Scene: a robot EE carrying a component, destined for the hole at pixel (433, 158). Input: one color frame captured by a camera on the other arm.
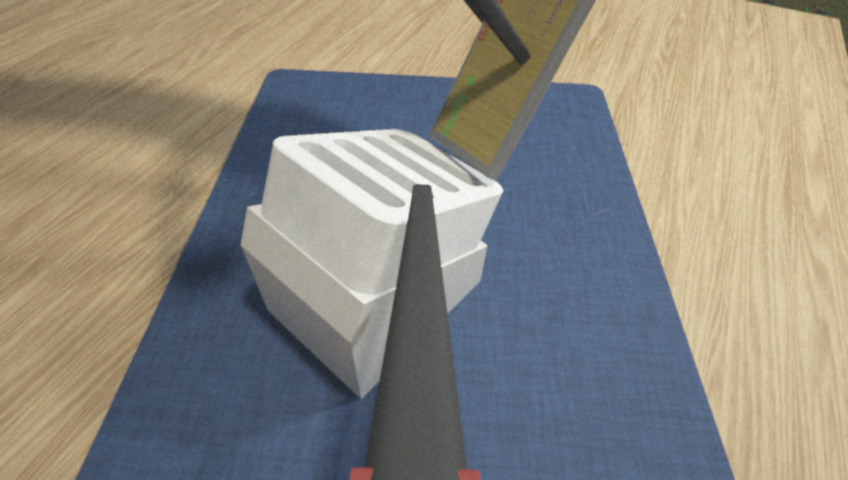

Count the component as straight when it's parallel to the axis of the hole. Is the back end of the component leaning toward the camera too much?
No
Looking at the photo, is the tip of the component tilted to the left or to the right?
To the left.
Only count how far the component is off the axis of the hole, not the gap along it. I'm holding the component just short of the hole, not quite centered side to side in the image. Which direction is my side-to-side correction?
Leftward.
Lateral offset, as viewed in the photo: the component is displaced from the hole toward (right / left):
Right
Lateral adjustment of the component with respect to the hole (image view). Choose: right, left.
Left
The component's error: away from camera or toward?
Away from the camera.
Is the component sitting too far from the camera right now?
Yes
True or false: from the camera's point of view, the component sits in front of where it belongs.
False
